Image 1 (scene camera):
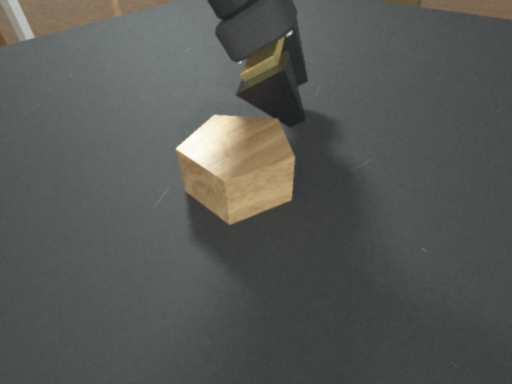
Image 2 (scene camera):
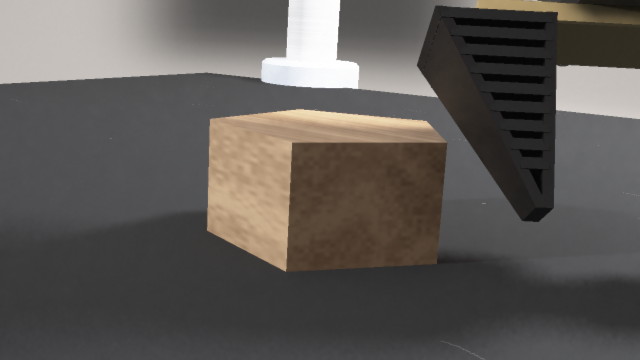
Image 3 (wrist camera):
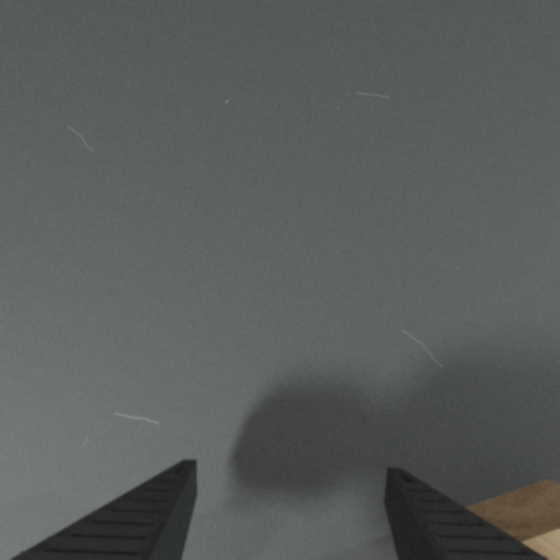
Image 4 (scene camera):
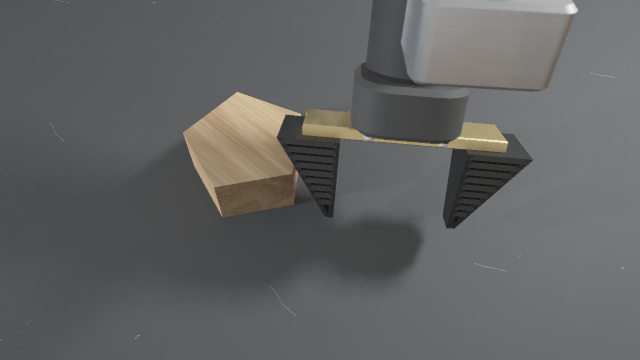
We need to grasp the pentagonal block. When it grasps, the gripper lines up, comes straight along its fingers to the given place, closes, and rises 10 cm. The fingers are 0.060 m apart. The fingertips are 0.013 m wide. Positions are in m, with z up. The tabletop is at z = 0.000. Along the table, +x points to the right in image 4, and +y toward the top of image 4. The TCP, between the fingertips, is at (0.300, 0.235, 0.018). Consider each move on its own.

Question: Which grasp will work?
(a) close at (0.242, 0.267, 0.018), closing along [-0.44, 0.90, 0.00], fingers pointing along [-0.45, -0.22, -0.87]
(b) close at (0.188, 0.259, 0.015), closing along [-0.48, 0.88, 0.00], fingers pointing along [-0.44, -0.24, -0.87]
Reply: (b)
